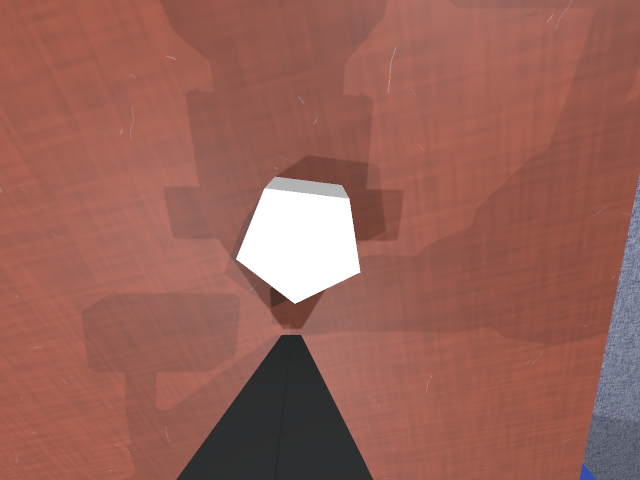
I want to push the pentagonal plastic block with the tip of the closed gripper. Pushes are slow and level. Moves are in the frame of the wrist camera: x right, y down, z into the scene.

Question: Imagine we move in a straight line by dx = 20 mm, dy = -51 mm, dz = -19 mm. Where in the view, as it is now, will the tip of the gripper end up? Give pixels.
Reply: (333, 240)

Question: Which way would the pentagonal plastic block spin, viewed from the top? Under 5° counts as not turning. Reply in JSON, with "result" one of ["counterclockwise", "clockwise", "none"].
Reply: {"result": "counterclockwise"}

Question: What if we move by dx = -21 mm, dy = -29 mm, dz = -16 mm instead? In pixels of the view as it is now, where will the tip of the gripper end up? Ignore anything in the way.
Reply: (242, 288)

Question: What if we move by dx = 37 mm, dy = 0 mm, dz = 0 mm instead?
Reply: (364, 339)

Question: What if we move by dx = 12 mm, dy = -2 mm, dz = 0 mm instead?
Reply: (316, 336)

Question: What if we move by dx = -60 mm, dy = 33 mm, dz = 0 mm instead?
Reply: (173, 404)

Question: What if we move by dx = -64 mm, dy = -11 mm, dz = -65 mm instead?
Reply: (27, 389)
